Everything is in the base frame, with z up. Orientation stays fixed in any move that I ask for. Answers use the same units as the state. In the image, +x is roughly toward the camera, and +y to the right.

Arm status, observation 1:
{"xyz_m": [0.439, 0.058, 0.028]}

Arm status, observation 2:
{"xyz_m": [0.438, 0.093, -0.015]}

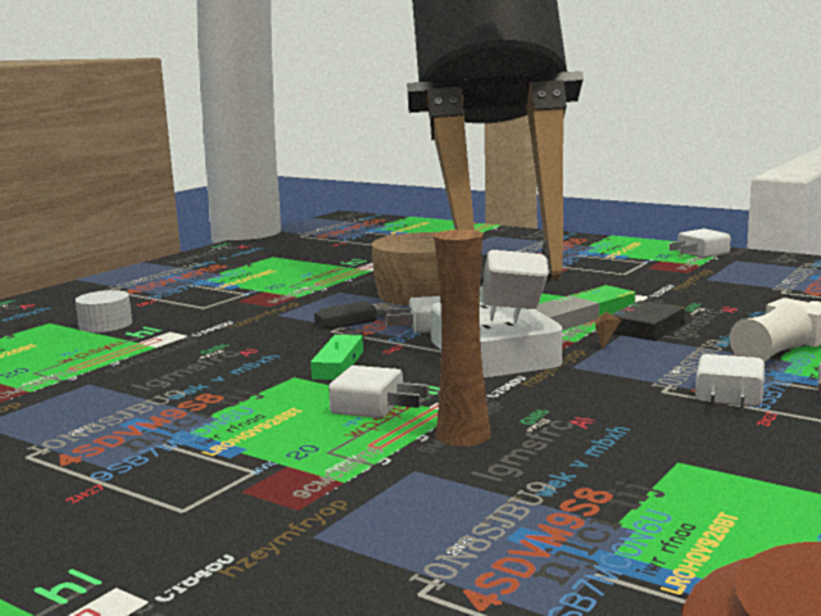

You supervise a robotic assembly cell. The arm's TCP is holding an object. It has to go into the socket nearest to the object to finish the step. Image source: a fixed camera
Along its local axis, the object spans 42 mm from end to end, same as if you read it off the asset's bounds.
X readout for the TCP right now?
0.438 m

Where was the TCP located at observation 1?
[0.439, 0.058, 0.028]

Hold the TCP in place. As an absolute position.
[0.438, 0.093, -0.015]
